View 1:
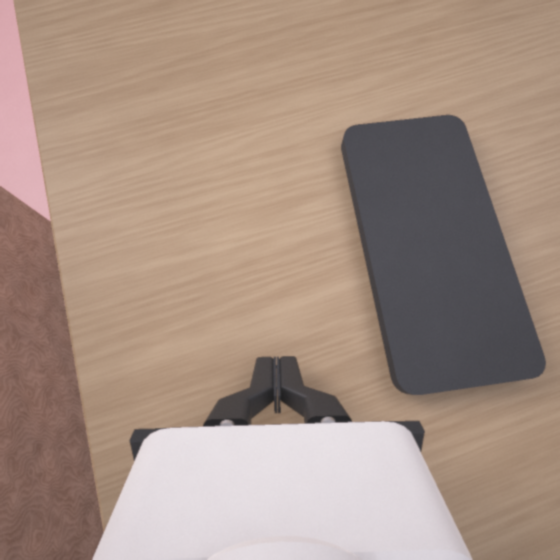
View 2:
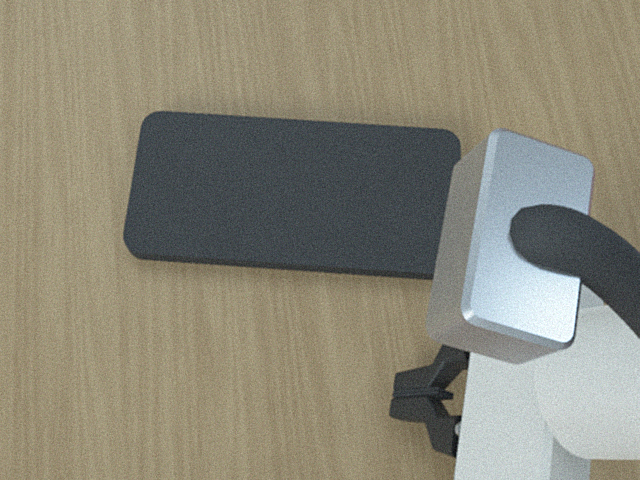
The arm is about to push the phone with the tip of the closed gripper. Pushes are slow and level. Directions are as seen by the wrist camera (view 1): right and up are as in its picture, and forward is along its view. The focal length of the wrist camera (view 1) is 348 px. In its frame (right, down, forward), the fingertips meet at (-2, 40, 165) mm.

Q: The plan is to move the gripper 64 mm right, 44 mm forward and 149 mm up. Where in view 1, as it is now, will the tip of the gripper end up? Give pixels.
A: (382, 99)

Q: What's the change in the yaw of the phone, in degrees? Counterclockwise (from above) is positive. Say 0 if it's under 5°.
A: -19

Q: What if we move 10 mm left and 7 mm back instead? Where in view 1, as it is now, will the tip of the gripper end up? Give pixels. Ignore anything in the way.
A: (253, 368)
